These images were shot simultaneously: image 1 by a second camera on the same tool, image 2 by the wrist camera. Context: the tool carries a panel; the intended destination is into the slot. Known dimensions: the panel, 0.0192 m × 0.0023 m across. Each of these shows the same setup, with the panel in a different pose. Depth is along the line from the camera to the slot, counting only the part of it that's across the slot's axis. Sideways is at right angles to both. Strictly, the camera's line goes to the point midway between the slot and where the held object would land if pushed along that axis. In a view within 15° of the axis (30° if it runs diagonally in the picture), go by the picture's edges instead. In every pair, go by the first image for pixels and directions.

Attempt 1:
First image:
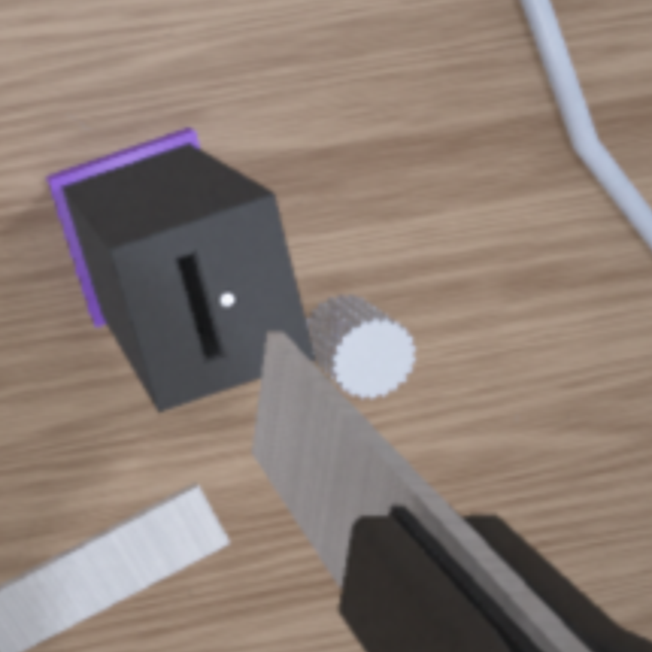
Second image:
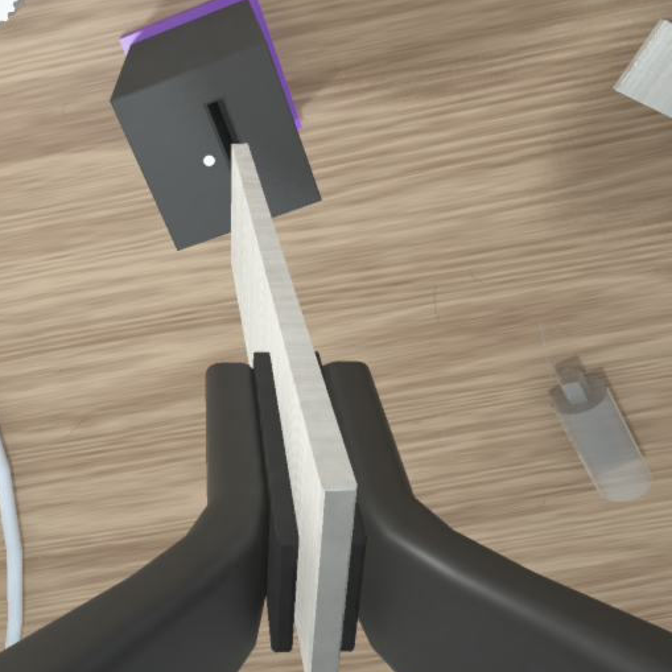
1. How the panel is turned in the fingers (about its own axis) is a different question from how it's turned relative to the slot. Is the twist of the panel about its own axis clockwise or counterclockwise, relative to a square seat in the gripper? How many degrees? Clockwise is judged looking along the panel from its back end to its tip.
0°

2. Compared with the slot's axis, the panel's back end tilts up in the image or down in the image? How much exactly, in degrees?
0°
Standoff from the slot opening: 3.0 cm

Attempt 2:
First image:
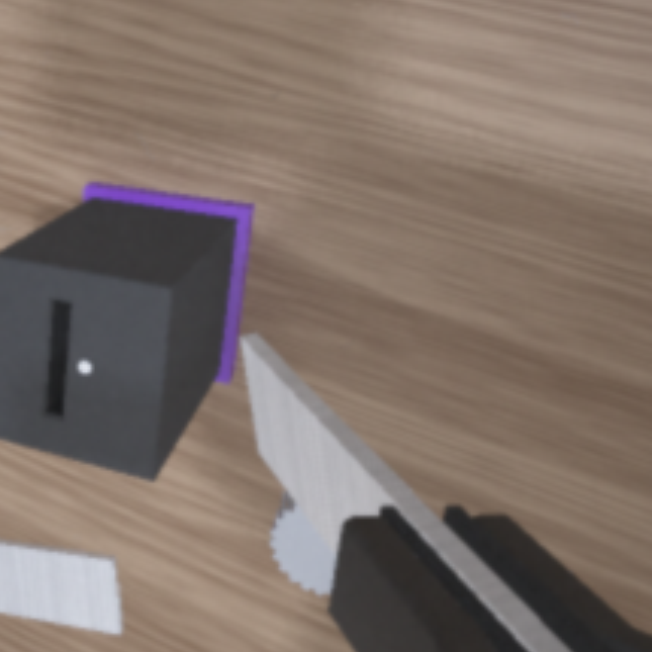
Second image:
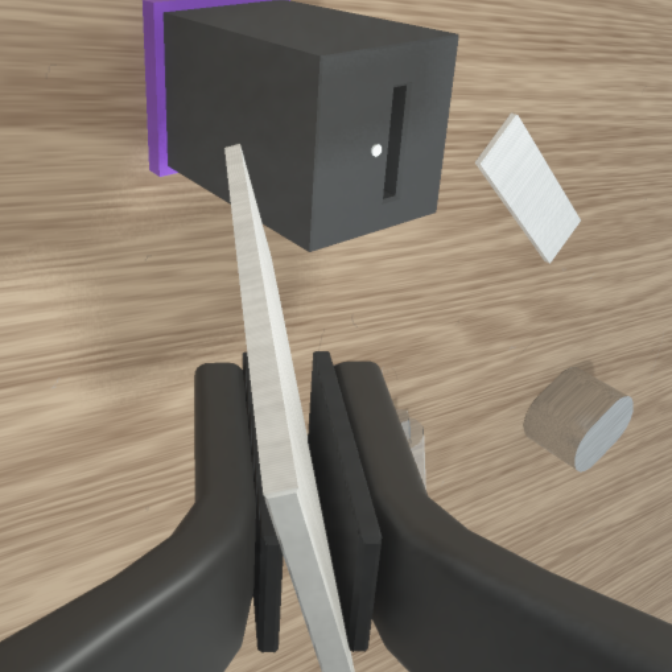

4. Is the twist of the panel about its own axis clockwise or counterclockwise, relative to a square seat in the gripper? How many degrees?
15° counterclockwise

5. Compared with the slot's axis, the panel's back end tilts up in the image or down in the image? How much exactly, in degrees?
1° down
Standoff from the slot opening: 0.2 cm

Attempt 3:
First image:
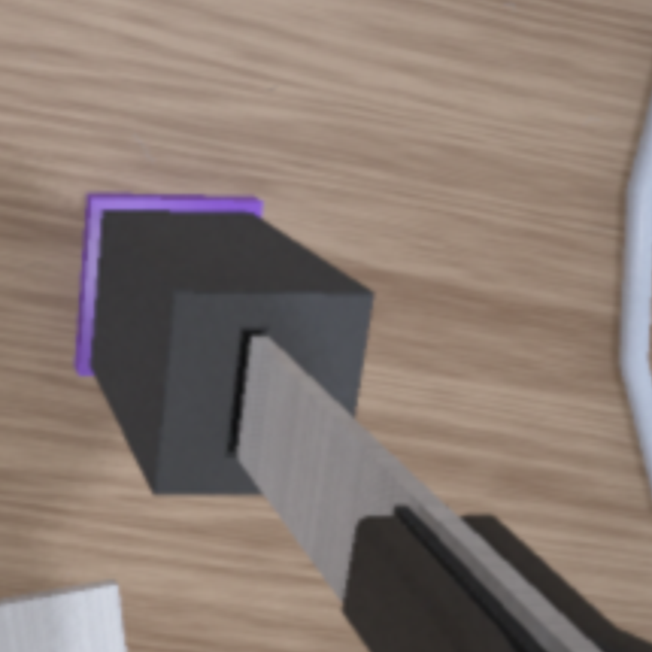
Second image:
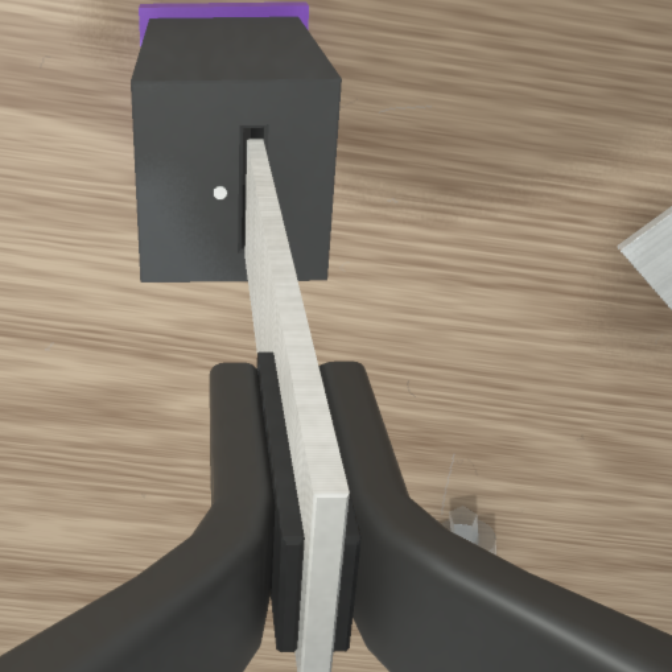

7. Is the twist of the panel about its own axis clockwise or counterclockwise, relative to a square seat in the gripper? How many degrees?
0°

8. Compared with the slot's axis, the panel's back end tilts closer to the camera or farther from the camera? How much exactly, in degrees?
0°
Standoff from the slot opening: 0.2 cm
